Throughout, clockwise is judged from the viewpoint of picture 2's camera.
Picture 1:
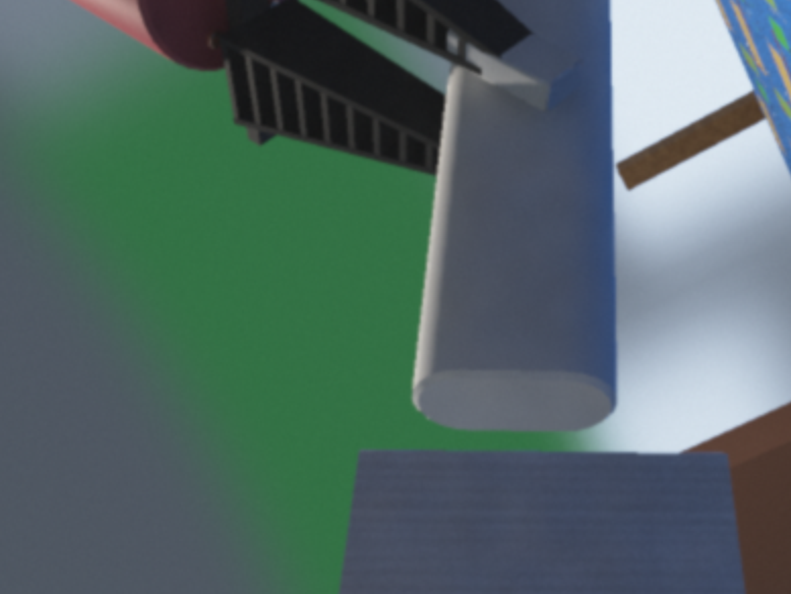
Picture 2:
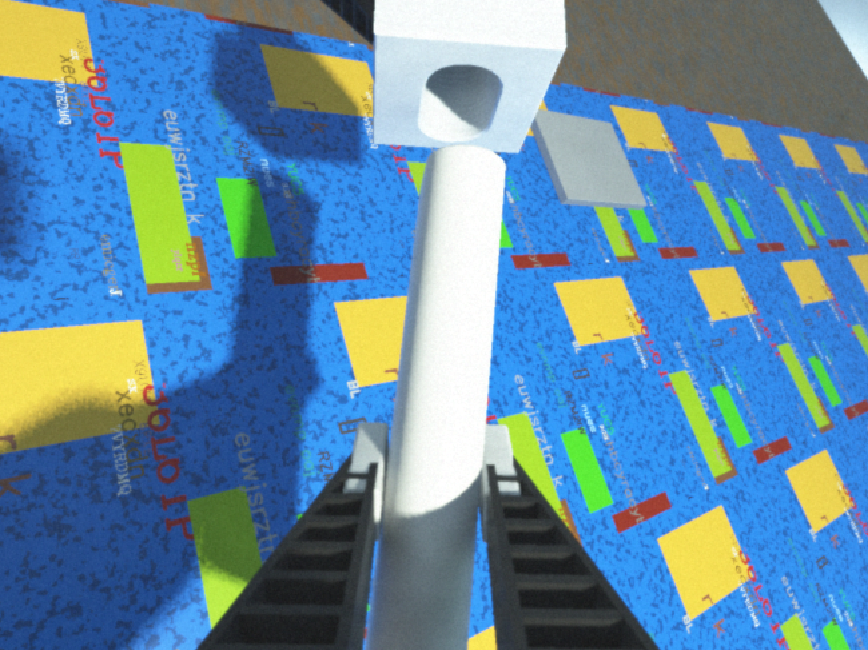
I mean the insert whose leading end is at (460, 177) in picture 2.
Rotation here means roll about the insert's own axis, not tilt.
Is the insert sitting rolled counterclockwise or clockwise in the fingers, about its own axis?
Clockwise
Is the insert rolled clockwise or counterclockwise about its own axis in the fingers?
Clockwise
